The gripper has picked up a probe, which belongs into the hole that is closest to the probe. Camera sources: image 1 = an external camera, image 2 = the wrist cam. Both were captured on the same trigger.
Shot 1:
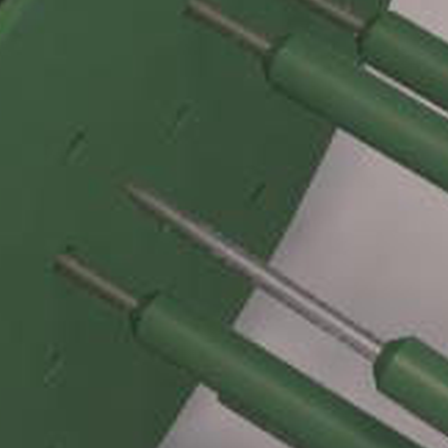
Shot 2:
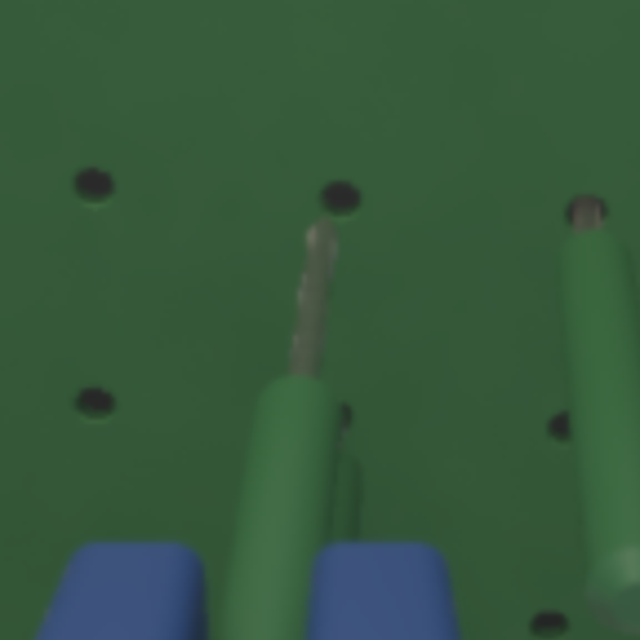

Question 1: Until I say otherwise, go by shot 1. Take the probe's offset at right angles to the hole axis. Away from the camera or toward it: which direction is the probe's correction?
Away from the camera.
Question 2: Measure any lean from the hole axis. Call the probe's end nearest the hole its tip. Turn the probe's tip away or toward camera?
away
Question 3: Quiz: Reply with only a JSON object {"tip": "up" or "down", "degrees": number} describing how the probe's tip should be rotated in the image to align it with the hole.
{"tip": "down", "degrees": 2}
